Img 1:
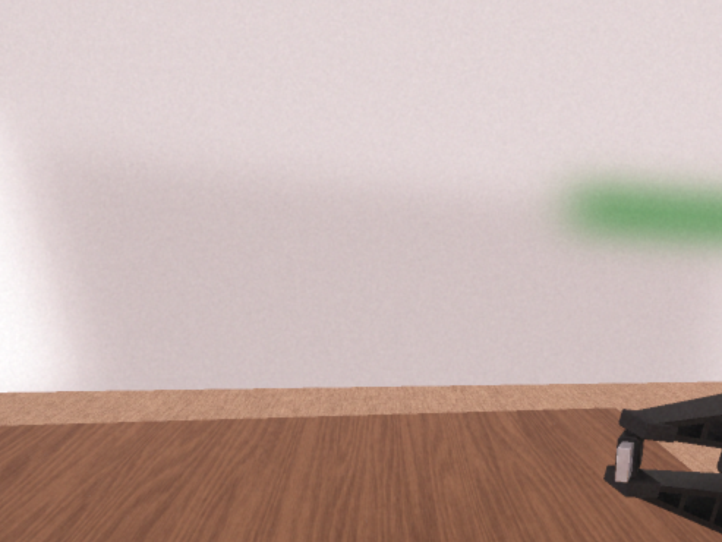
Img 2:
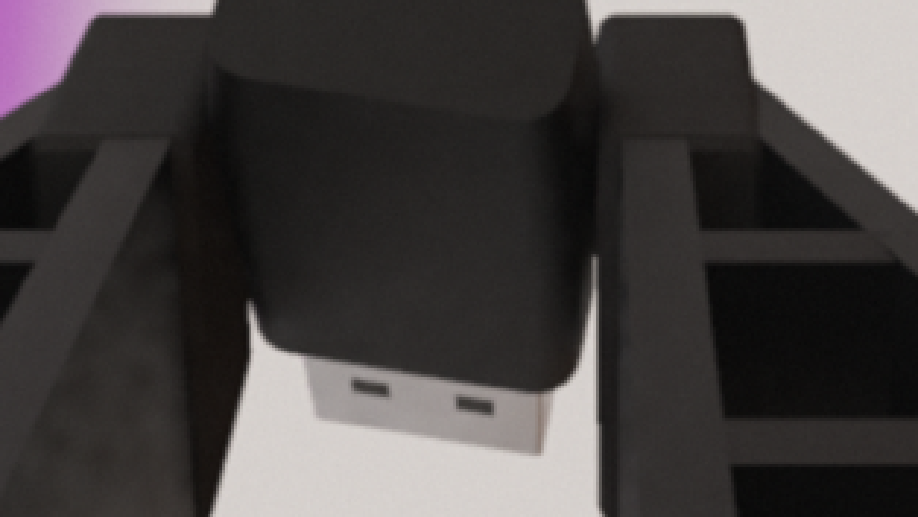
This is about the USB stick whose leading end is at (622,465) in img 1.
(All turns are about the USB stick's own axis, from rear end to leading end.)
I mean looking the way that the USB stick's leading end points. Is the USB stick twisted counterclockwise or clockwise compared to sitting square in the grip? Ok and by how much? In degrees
10° clockwise

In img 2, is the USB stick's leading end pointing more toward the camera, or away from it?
away

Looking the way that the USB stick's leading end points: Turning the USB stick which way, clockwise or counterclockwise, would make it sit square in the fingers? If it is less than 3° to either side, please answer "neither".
counterclockwise

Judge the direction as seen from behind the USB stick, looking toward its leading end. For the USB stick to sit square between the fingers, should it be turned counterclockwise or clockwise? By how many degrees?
10° counterclockwise
